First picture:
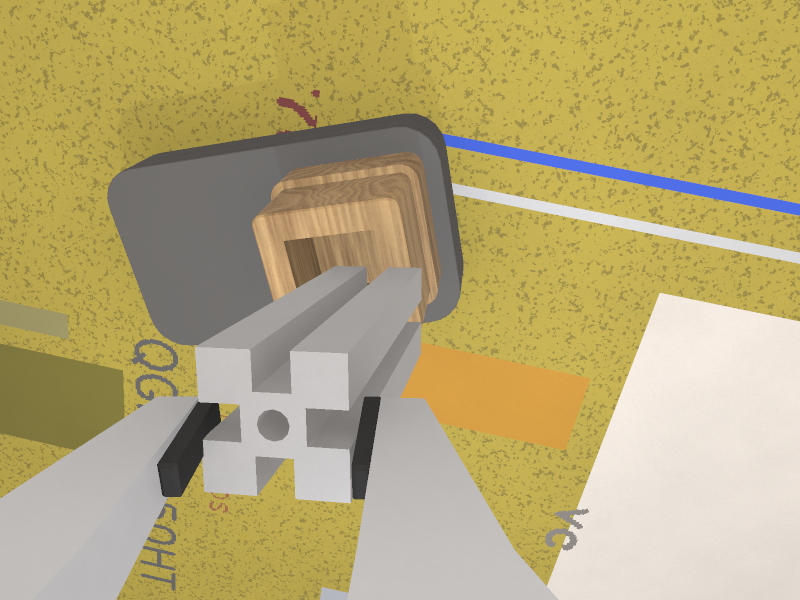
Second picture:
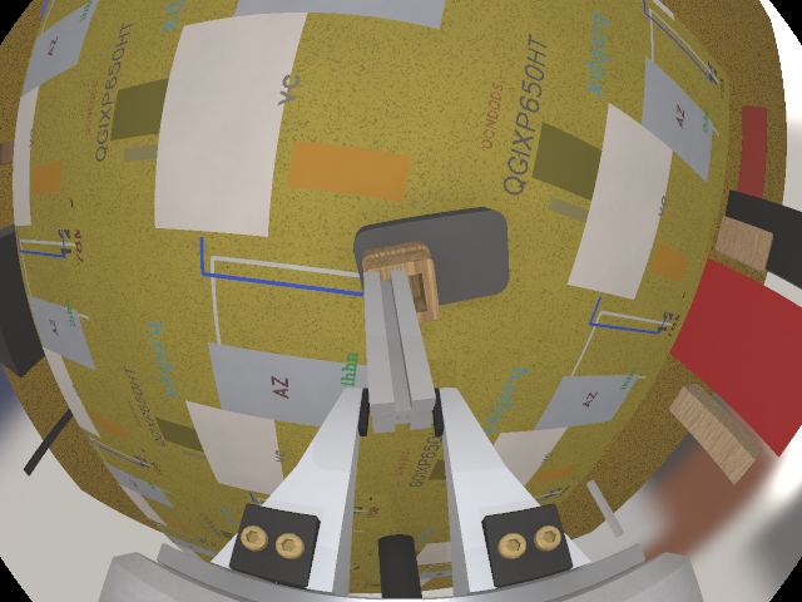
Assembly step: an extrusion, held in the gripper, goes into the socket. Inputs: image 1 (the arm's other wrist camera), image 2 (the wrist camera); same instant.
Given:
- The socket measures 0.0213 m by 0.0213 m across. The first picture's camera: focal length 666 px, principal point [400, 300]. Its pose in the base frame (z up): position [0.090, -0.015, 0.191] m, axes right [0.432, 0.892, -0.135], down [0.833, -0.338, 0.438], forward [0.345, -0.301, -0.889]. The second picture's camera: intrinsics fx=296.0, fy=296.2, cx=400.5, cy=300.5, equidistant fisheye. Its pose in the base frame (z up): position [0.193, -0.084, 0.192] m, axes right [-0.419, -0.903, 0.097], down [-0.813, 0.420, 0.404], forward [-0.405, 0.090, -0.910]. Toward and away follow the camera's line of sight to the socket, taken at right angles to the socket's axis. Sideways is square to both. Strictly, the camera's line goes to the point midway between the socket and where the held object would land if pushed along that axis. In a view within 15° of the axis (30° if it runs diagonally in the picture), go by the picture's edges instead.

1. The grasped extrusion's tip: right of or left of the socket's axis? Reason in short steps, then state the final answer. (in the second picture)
Tip at [385, 287], socket at [404, 296]
Gap along the axis ≈ 3.1 mm
Pushed straight in, it lands at [384, 285]
Its miss has a component of 16.8 px left
Scale that way ≈ 1.97 px/mm
Offset = 16.8 / 1.97 = 8.5 mm
So: Left
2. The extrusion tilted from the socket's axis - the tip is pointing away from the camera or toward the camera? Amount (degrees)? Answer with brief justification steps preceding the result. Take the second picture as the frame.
If it were straight, the extrusion would be seen about 22° from end-on
It's seen about 36° from end-on
Its tail end leans 36 - 22 = 14° away from the camera, so its tip points toward the camera
So: Toward, 14°
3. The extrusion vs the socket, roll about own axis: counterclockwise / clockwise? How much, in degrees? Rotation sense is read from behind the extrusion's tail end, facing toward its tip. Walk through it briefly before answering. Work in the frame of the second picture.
Across its tip, its midline runs from [364, 289] to [405, 286]
Matched to the socket, that would run from [365, 291] to [405, 284]
So it's rolled about 8° clockwise
So: Clockwise, 8°
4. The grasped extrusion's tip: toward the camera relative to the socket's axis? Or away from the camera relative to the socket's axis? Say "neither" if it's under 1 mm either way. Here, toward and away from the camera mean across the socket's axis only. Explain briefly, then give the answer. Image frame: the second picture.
The second picture: tip at [385, 287], socket at [404, 296]
The first picture: tip at [378, 309], socket at [338, 278]
Let g be the gap along the axis, d the offset away from the second picture's camera, and s the offset to the right in the second picture
s ≈ -8.5 mm
In the second picture it looks -6.5 mm out along the axis: 0.4 g + 0.91 d + 0.06 s = -6.5
In the first picture it looks 2.1 mm out along the axis: 0.46 g - 0.69 d + 0.56 s = 2.1
Solving: g = 3.0 mm, d = -7.9 mm
So: Toward
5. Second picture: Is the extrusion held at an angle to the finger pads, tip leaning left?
Yes
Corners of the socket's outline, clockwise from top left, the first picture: [283, 240], [373, 229], [390, 314], [305, 322]
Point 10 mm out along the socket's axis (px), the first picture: [328, 296]
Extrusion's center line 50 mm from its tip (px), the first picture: [318, 375]
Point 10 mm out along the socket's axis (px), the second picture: [406, 304]
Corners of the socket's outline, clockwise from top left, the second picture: [379, 281], [421, 273], [427, 310], [387, 318]
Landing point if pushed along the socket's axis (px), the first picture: [380, 303]
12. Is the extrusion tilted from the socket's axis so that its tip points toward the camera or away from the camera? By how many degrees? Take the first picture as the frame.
Away, 13°
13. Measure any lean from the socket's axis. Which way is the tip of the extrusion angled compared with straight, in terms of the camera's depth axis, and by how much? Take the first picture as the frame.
Away from the camera, 13°
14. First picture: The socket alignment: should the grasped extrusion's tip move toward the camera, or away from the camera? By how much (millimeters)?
Toward, 1.7 mm
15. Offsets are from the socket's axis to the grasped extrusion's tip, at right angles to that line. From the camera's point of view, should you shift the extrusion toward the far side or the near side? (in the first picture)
The near side
